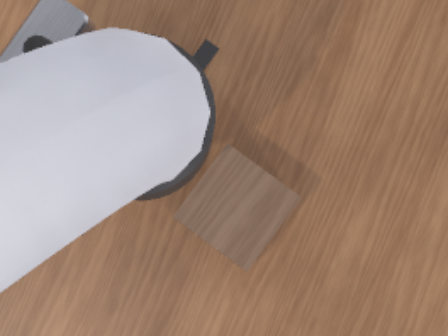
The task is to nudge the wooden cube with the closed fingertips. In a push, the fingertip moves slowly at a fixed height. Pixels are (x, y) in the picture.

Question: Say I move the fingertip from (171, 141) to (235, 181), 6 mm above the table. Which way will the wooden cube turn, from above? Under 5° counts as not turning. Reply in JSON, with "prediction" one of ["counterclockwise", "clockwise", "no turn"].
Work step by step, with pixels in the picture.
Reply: In the picture, it goes mostly right.
The center of mass is at (235, 208).
The push's line passes above the center of mass.
Pushing right, above the center of mass, turns it clockwise.
Answer: {"prediction": "clockwise"}
